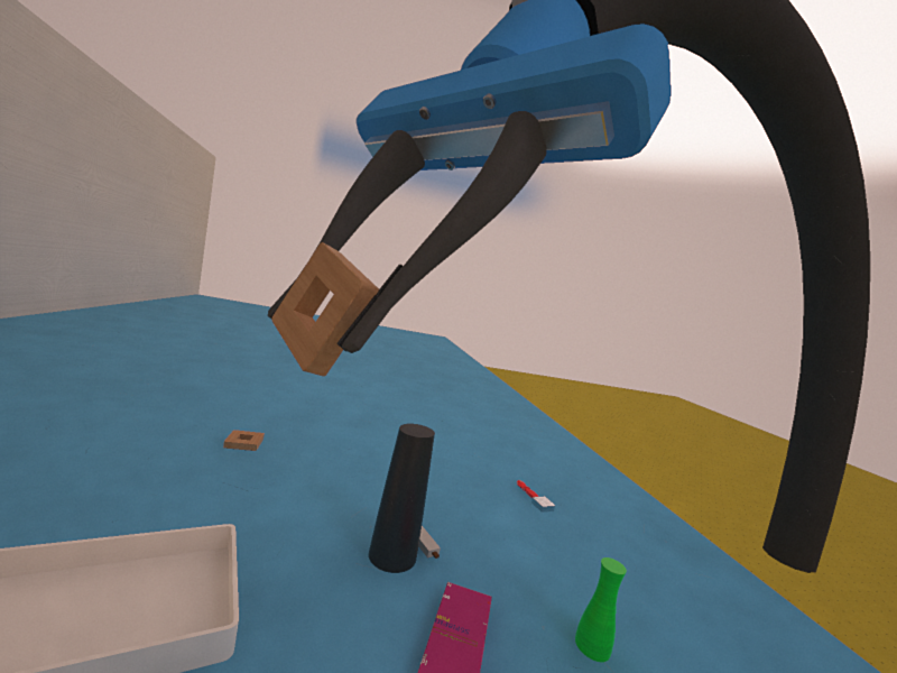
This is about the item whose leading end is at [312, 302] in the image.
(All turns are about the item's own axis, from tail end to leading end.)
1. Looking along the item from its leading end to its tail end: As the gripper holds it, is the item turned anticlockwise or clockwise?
Clockwise
